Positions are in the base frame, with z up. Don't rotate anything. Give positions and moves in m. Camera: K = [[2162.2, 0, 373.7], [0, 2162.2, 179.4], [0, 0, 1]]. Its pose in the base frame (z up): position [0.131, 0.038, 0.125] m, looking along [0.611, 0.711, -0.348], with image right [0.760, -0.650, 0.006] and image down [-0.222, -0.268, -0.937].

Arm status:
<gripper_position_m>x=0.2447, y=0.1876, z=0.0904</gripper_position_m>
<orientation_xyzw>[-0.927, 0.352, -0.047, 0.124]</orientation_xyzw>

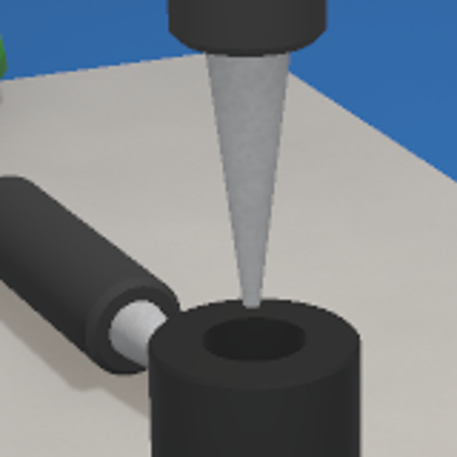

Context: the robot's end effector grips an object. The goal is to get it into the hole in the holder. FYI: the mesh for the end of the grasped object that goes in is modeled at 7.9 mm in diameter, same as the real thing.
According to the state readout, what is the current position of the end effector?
x=0.2447, y=0.1876, z=0.0904

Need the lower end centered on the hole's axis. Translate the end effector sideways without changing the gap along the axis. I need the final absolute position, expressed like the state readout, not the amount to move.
x=0.2473, y=0.1907, z=0.0904
